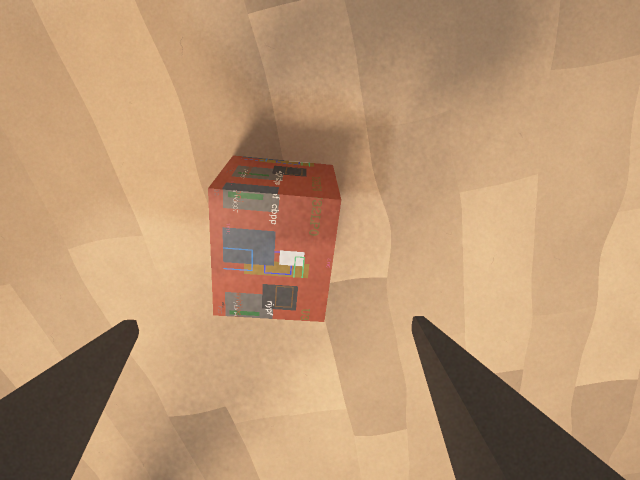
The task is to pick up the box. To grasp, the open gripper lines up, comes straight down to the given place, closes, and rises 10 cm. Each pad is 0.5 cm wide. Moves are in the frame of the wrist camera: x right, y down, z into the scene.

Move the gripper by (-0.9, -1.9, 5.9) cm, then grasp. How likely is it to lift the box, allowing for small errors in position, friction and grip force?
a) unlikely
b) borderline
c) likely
b

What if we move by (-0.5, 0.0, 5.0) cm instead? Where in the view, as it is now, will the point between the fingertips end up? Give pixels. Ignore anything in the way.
(278, 297)

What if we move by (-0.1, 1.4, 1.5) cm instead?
(277, 352)

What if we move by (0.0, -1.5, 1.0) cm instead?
(280, 272)

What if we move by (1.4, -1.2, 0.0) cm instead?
(322, 287)
